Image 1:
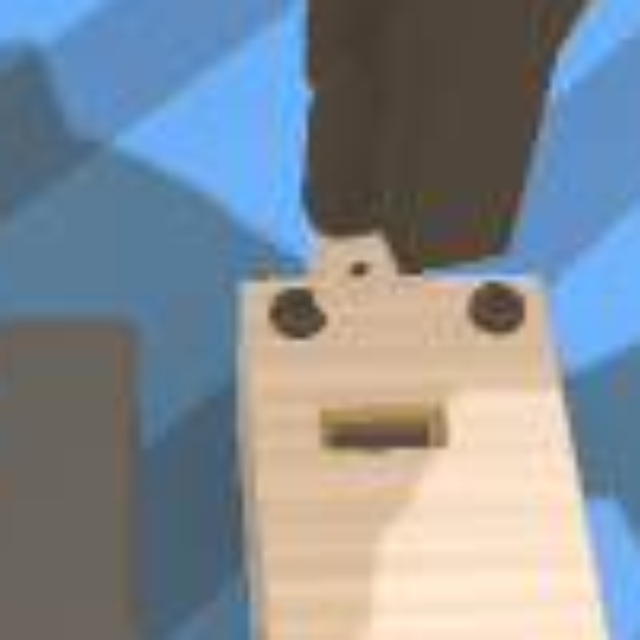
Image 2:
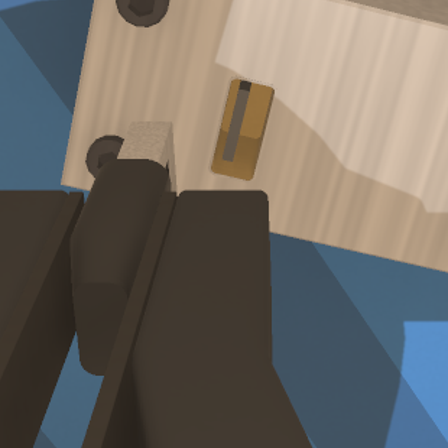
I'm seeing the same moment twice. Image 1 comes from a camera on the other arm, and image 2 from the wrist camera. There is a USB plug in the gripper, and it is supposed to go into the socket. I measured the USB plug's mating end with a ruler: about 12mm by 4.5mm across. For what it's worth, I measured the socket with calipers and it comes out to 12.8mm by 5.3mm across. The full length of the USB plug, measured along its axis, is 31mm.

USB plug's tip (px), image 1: (371, 284)
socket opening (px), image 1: (383, 428)
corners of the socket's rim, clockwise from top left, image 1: (316, 408), (443, 405), (449, 448), (321, 451)
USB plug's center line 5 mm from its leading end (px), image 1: (375, 251)
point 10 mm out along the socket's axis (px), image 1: (391, 366)
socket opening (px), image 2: (242, 130)
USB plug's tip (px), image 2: (155, 170)
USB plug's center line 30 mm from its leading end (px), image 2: (106, 322)
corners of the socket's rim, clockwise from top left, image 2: (232, 77), (275, 87), (252, 181), (209, 171)
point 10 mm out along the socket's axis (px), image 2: (234, 167)
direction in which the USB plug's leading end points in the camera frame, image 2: [-0.01, -0.41, 0.91]
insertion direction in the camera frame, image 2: [0.00, -0.41, 0.91]
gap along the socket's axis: 12.2 mm
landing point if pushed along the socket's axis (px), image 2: (171, 124)
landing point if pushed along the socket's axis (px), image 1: (362, 362)

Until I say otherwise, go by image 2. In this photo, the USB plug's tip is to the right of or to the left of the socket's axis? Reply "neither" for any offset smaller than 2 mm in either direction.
left

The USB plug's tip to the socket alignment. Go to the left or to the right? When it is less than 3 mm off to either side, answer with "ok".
right

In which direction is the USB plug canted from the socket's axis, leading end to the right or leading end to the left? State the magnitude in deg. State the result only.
0 degrees

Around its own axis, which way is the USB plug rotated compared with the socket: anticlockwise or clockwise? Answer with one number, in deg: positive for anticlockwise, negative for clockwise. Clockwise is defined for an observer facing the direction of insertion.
+15

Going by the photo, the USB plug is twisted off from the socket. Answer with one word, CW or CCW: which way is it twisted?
CCW

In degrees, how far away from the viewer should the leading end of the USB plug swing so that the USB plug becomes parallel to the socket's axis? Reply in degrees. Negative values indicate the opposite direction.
0

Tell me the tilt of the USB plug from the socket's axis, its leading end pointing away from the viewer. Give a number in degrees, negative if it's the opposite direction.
0

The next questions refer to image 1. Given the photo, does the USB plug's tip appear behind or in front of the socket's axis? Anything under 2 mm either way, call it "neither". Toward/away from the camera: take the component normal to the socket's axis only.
behind
